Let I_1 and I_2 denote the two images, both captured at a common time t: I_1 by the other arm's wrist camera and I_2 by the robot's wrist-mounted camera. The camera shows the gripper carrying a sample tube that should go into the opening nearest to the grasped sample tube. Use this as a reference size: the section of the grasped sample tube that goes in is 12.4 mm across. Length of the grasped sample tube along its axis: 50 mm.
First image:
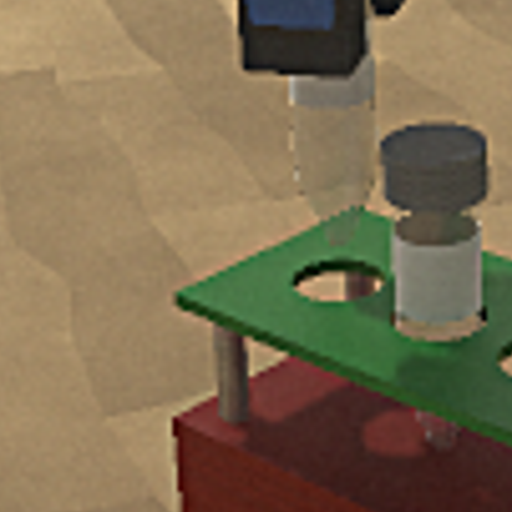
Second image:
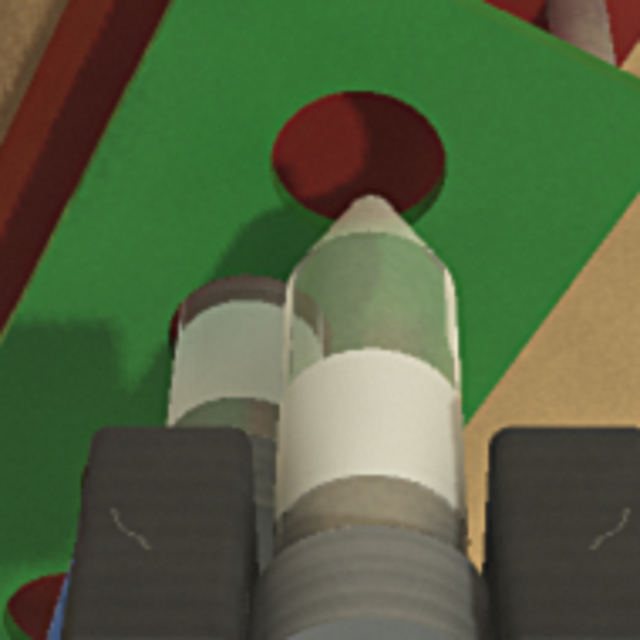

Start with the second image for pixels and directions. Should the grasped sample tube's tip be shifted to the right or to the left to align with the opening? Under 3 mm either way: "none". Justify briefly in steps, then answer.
Tip at (370, 212), opening at (358, 167)
Gap along the axis ≈ 6.0 mm
Pushed straight in, it lands at (370, 168)
Its miss has a component of 12.3 px to the right
Scale that way ≈ 12.62 px/mm
Offset = 12.3 / 12.62 = 1.0 mm
So: none

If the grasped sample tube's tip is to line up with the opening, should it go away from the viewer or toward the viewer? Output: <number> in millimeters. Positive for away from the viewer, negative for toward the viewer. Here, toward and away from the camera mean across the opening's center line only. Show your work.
The second image: tip at (370, 212), opening at (358, 167)
The first image: tip at (339, 241), opening at (338, 279)
Let g be the gap along the axis, d the offset away from the second image's camera, and s the offset to the right in the second image
s ≈ 1.0 mm
In the second image it looks 3.4 mm out along the axis: 0.55 g + 0.83 d = 3.4
In the first image it looks 5.8 mm out along the axis: 0.89 g - 0.13 d + 0.43 s = 5.8
Solving: g = 6.0 mm, d = 0.1 mm
So: -0.1
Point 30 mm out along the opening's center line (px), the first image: (329, 97)
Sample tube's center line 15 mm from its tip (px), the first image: (335, 151)
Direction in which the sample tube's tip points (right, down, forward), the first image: [0.04, 0.97, 0.24]
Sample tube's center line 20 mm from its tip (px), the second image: (370, 379)
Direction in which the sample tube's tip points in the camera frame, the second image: [0.00, -0.69, 0.73]
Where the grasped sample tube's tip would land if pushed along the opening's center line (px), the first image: (341, 277)
